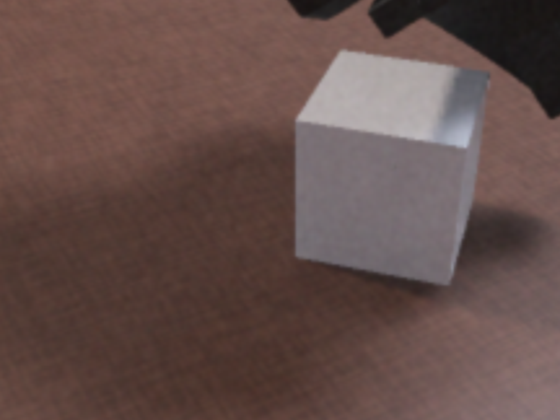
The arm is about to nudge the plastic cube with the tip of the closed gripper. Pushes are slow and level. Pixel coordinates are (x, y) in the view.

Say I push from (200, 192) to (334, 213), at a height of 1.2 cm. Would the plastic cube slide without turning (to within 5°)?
No
